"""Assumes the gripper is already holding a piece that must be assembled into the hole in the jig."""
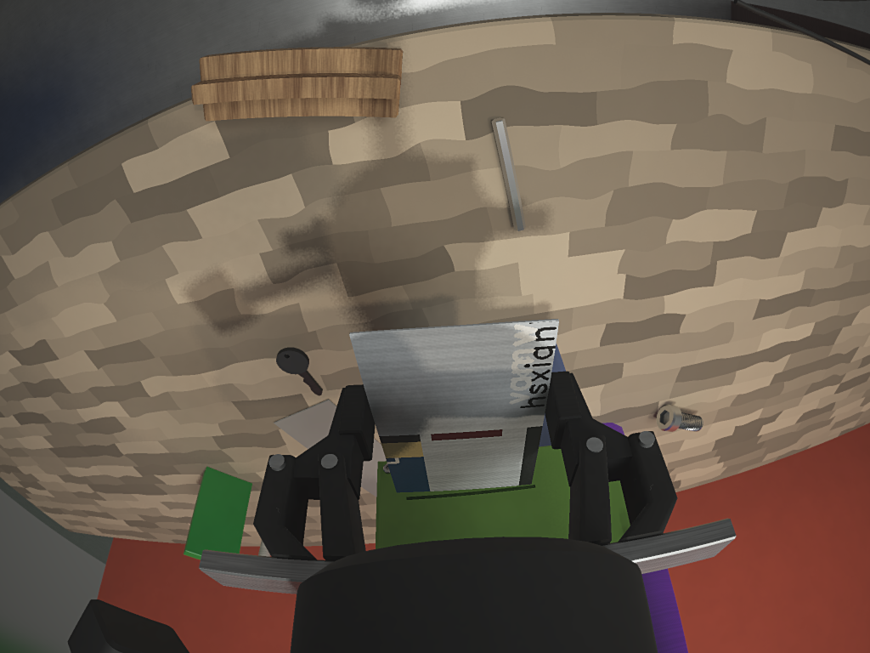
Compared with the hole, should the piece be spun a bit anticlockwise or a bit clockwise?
anticlockwise
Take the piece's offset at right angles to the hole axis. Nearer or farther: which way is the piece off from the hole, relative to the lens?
Nearer
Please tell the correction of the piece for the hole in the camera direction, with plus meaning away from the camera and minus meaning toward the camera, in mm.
+3 mm
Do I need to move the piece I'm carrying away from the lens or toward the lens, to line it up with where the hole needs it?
I need to move it away from the lens.
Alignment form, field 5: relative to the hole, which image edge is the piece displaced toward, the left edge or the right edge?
Left edge
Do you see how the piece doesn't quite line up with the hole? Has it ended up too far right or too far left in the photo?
It's ended up too far left.
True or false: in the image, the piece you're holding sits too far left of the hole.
True
